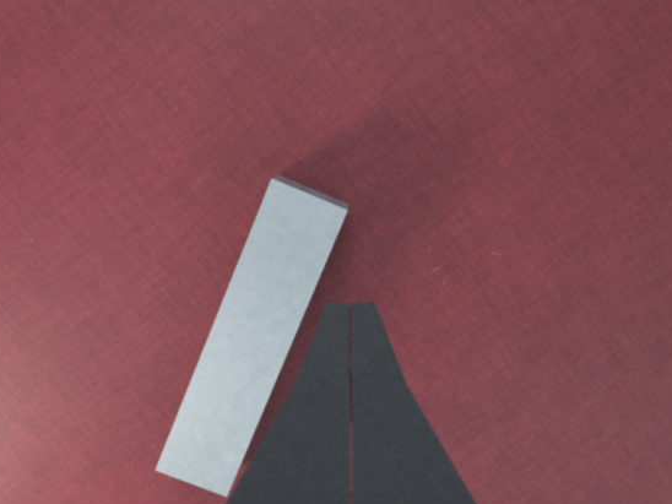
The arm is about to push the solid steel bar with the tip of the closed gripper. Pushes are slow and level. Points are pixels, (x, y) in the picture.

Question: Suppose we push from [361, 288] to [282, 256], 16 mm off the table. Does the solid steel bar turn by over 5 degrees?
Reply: Yes.
